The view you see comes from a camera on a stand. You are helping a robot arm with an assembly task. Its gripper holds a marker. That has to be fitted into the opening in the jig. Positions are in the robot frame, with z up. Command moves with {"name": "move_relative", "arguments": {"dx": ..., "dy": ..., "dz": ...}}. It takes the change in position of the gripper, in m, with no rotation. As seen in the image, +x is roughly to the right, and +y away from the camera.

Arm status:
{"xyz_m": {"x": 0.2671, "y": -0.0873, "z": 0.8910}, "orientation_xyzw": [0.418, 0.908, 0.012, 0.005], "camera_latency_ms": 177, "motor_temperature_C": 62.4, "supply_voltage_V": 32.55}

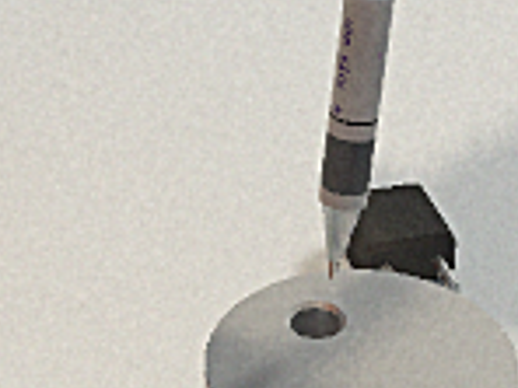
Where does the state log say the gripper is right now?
{"x": 0.2671, "y": -0.0873, "z": 0.8910}
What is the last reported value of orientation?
[0.418, 0.908, 0.012, 0.005]
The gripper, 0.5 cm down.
{"name": "move_relative", "arguments": {"dx": 0.0000, "dy": 0.0000, "dz": -0.0050}}
